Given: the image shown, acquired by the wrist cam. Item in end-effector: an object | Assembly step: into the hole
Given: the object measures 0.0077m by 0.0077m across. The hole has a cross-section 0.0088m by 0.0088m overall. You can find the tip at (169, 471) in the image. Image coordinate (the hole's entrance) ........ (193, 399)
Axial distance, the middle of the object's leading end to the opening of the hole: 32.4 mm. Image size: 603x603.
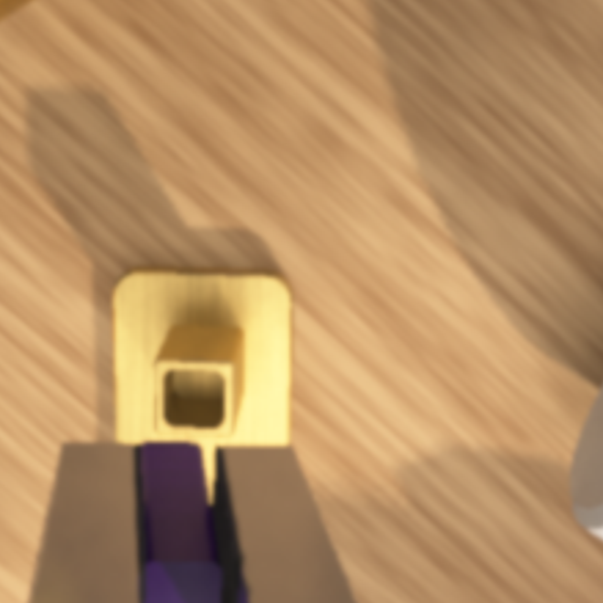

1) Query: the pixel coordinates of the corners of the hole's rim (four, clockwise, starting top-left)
(162, 368), (225, 370), (225, 430), (162, 427)

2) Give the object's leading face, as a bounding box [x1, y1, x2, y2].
[135, 440, 203, 501]

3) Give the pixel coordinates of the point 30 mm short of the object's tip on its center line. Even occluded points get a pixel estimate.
(180, 590)

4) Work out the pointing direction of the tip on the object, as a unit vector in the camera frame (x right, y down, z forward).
[-0.01, -0.28, 0.96]

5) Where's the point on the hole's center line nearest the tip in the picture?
(160, 493)

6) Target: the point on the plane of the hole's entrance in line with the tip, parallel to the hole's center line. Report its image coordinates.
(201, 379)

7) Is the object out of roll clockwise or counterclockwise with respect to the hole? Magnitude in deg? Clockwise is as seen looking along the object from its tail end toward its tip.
clockwise, 2°

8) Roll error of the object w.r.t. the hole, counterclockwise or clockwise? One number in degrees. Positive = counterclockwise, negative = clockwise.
-2

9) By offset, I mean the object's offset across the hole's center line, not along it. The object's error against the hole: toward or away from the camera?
Toward

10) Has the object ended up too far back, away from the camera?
No

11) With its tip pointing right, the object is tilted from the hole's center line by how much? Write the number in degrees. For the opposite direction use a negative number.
-9

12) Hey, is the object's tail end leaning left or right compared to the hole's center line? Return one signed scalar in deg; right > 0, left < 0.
9

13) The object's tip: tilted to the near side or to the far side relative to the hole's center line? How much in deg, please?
far side, 3°

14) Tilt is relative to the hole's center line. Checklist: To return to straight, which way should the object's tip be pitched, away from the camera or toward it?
The tip should be pitched 3° toward the camera.
